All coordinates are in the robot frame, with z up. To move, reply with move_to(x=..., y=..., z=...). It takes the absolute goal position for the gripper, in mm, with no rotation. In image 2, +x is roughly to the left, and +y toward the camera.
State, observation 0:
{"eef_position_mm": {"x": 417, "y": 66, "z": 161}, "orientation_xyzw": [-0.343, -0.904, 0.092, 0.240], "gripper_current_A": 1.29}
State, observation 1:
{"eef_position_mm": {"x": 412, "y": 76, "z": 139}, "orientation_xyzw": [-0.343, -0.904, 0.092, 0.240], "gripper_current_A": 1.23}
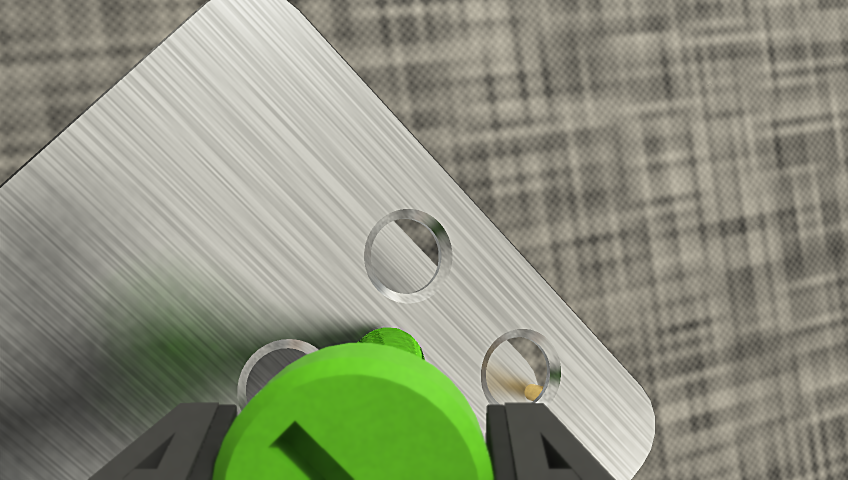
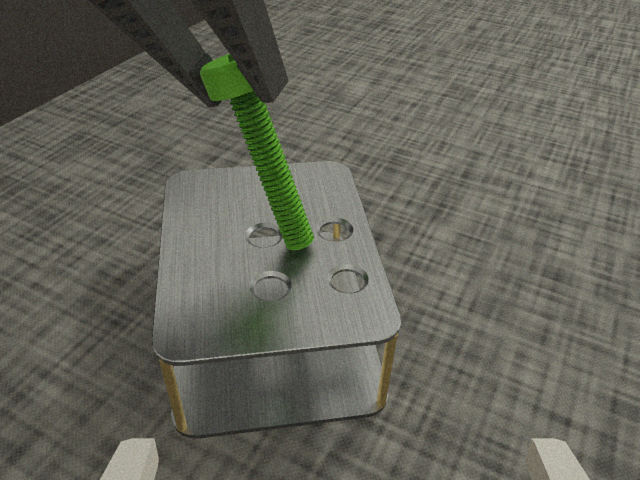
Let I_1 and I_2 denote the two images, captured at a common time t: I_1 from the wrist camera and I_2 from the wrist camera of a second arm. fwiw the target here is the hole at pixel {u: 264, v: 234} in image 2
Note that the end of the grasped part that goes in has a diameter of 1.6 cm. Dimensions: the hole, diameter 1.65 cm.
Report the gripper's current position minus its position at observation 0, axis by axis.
{"x": -5, "y": 10, "z": -22}
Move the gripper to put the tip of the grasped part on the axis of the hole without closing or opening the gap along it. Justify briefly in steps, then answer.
Now at {"x": 412, "y": 76, "z": 139}
Move by {"x": 18, "y": -12, "z": 0}
x: 412 + 18 = 430
y: 76 - 12 = 64
z: 139 + 0 = 139
=> move_to(x=430, y=64, z=139)
